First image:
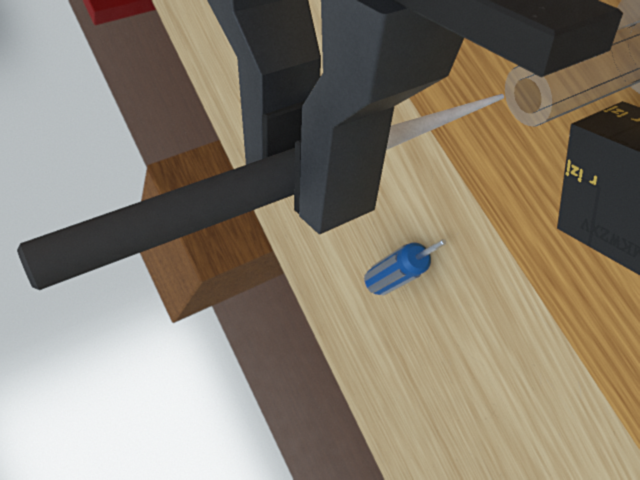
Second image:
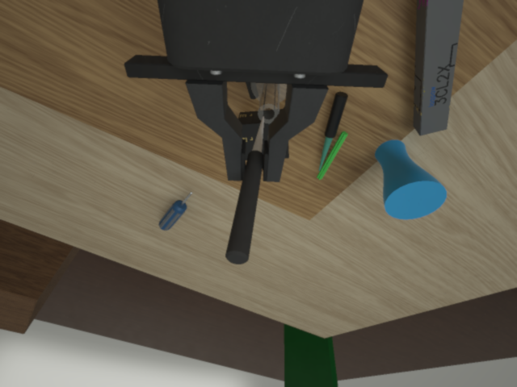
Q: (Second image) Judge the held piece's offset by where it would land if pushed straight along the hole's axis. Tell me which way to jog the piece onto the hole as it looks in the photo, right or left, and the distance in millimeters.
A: Right, 3.5 millimeters
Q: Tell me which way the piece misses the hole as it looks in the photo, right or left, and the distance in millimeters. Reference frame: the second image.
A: Left, 3.5 millimeters
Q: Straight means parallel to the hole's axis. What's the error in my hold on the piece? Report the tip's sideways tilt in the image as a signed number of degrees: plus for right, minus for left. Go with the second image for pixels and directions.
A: 2°
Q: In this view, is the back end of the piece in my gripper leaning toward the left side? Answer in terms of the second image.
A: Yes
